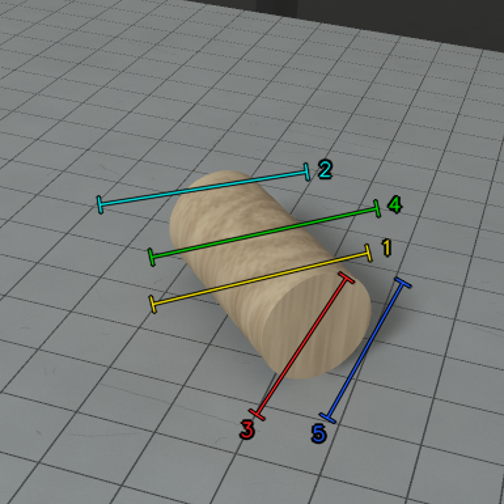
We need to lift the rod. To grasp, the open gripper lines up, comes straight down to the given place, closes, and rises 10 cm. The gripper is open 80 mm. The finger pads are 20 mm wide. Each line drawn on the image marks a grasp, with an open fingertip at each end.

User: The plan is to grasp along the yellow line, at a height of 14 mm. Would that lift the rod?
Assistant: Yes.
